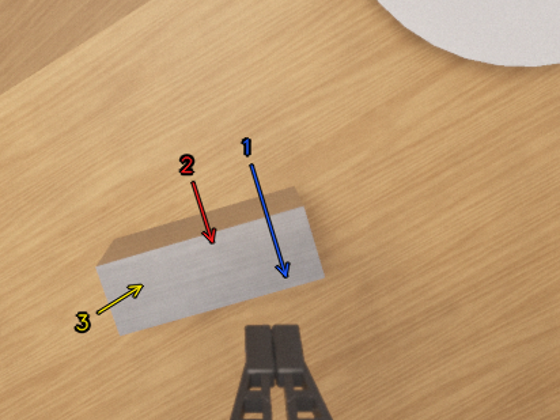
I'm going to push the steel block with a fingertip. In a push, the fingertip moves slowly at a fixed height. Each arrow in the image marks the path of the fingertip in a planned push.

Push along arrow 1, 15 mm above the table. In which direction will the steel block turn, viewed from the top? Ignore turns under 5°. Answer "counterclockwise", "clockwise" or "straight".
clockwise
